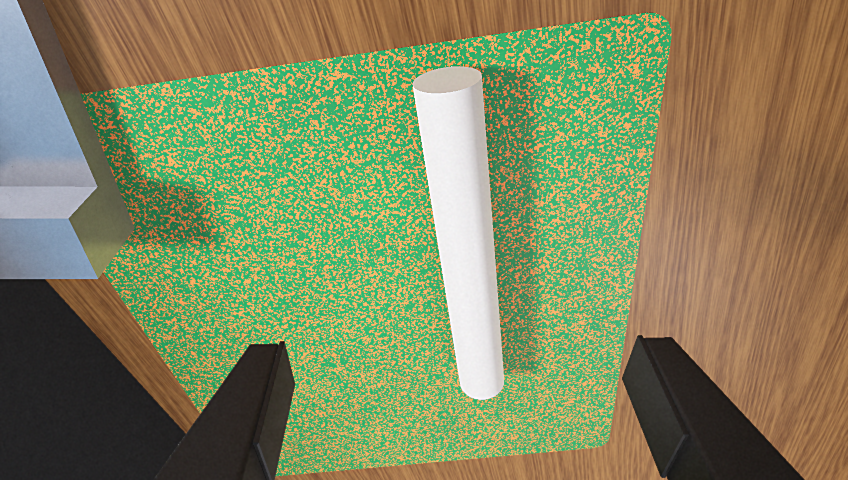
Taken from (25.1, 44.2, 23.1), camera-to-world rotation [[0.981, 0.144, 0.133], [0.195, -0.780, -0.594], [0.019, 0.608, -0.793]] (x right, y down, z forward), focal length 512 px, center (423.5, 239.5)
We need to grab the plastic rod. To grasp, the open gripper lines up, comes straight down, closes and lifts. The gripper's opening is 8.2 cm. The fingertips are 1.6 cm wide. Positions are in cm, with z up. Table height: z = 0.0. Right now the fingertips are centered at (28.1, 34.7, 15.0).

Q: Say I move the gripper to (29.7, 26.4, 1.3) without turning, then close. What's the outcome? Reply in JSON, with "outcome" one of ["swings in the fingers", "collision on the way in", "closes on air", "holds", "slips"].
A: {"outcome": "holds"}
